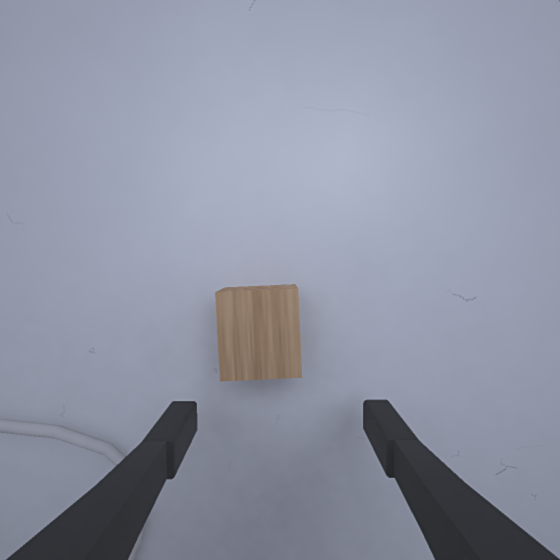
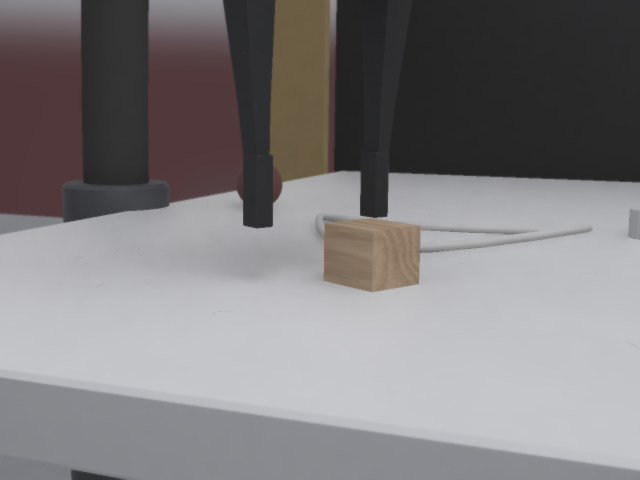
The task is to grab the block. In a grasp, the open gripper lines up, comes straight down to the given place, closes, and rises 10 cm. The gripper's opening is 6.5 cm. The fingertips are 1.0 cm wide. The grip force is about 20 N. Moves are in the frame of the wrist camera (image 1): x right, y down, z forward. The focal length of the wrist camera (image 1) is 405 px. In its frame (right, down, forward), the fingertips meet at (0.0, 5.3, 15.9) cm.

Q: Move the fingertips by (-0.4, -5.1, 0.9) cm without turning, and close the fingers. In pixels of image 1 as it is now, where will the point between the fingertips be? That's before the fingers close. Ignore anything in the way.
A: (270, 286)

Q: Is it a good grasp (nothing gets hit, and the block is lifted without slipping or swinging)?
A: Yes.

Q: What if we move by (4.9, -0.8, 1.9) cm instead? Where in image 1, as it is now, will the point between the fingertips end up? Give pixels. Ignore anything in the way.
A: (392, 384)

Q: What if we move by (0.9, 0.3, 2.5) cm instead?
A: (299, 404)

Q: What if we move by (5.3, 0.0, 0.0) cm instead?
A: (413, 415)
